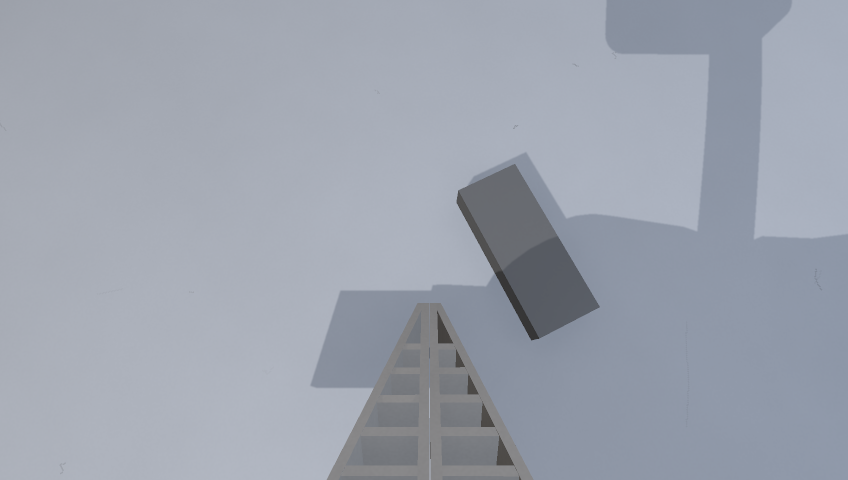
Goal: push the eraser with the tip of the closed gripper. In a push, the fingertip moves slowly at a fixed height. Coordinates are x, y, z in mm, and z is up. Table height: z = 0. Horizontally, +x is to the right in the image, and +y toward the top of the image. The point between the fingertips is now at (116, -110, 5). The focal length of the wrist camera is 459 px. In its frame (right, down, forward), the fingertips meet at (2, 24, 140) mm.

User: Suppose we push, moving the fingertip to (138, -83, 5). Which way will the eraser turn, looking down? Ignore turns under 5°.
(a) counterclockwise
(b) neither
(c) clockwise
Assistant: c

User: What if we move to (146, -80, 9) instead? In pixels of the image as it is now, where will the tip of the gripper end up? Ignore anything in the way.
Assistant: (527, 221)

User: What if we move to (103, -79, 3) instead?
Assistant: (388, 223)

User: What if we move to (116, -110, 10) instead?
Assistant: (429, 316)
